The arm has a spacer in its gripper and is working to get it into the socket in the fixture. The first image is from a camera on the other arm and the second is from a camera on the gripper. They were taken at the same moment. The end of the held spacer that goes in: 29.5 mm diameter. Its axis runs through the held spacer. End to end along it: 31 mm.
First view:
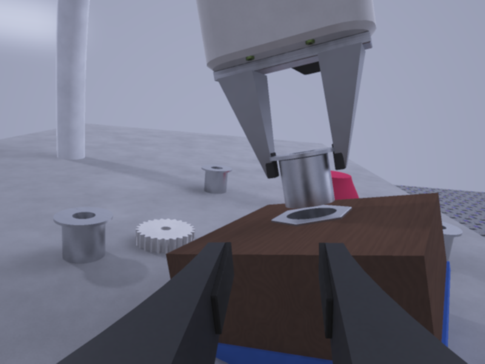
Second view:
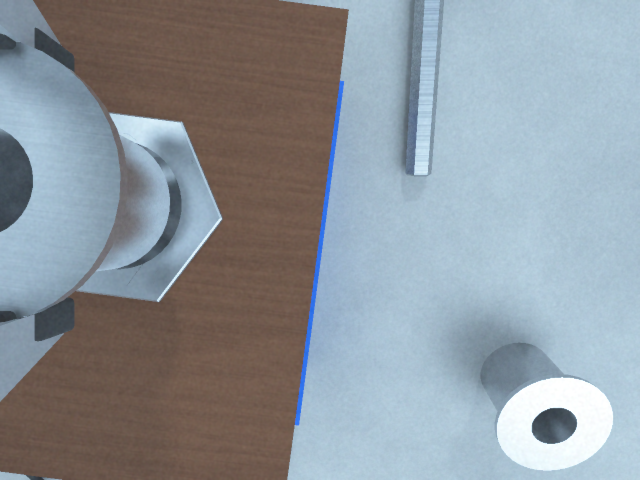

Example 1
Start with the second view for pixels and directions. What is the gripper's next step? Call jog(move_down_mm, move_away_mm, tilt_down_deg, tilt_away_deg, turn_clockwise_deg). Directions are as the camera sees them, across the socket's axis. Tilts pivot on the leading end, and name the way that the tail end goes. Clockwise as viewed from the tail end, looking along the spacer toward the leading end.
jog(0.0, 0.1, 0, 0, 0)
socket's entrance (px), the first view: (311, 213)
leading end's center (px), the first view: (309, 202)
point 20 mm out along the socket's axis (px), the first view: (306, 180)
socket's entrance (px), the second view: (117, 204)
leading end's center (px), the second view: (102, 202)
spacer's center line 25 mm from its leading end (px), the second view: (9, 186)
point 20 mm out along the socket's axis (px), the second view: (59, 194)
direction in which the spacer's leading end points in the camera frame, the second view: [0.00, 0.00, 1.00]
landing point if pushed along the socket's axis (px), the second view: (117, 204)
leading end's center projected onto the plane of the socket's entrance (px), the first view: (311, 213)
